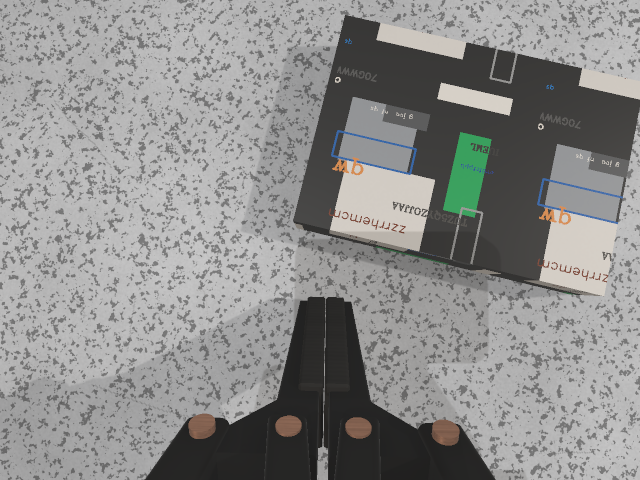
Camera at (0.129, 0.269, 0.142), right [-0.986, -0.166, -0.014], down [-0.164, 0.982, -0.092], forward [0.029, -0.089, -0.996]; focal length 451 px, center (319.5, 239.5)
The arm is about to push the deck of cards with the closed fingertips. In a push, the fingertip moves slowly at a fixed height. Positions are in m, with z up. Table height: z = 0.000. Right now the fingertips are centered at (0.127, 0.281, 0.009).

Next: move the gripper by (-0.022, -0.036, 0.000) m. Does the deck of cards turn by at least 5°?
No.
